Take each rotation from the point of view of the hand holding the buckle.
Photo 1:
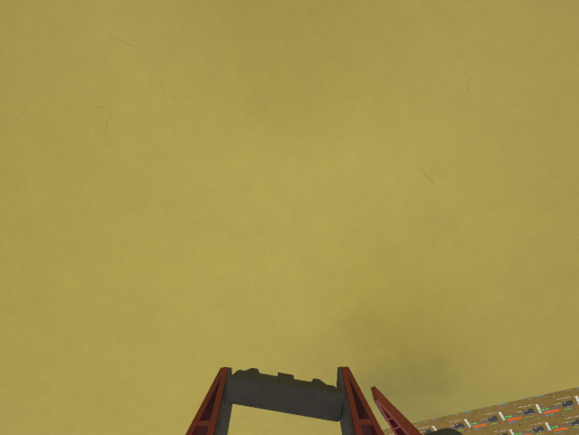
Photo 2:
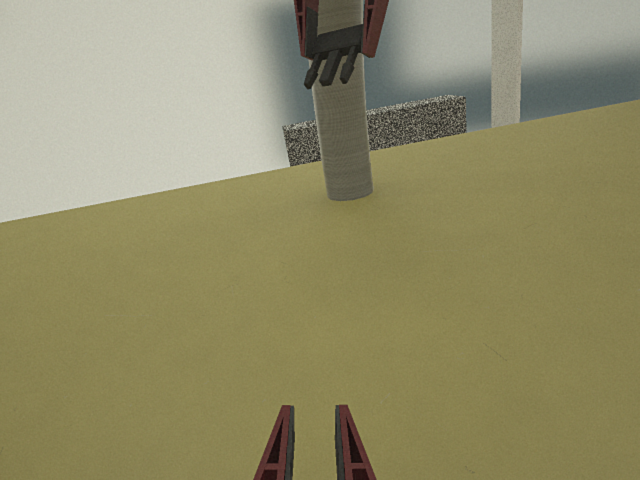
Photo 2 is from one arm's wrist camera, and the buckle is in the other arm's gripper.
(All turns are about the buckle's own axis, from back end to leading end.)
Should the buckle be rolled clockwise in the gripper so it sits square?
no

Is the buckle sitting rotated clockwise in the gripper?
yes
